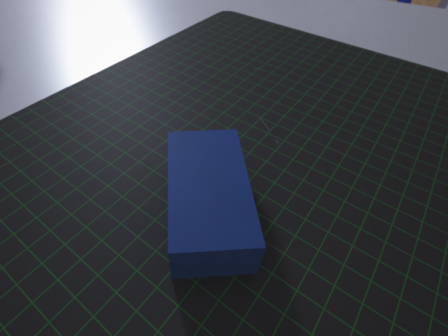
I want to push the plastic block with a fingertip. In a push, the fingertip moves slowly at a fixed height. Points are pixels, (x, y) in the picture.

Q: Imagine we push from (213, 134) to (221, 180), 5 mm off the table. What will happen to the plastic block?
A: It slides, and turns clockwise by about 10° (seen from above).

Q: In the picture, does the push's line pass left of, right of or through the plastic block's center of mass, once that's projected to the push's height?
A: Right of it

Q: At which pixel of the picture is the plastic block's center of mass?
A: (207, 195)

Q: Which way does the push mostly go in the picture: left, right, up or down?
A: down
